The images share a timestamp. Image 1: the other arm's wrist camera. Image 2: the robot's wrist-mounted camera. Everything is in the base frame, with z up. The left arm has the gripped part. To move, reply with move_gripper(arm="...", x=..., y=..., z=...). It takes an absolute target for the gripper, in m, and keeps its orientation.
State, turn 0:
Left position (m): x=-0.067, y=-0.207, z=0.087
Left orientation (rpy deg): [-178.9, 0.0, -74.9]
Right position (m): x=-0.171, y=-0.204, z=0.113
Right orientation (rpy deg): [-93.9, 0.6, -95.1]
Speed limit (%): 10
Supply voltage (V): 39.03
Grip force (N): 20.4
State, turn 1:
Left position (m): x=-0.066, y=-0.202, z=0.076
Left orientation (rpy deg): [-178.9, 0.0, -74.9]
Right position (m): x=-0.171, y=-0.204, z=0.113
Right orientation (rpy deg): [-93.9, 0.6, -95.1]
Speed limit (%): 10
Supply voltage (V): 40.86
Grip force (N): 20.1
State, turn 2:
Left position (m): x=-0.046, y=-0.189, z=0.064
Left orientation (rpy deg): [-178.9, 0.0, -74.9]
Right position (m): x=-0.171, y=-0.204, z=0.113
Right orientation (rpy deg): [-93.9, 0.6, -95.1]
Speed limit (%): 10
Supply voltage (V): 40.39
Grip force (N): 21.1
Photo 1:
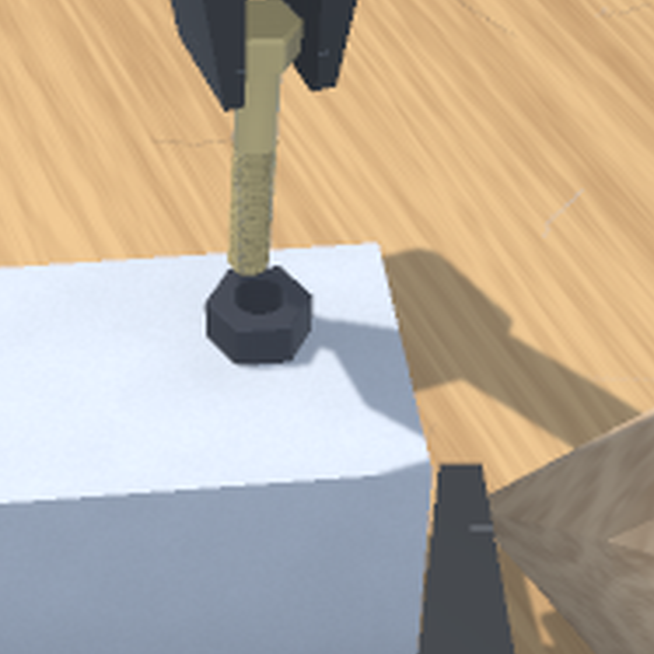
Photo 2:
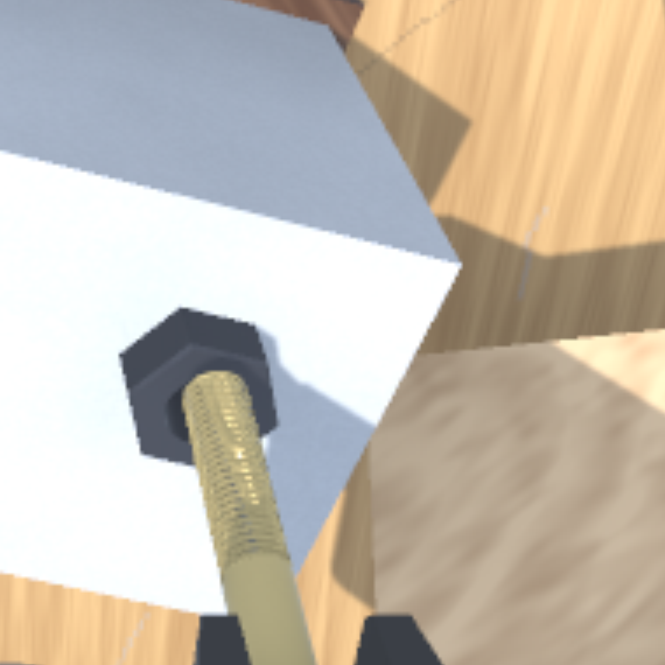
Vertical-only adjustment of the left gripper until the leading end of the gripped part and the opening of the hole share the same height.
move_gripper(arm="left", x=-0.046, y=-0.189, z=0.061)
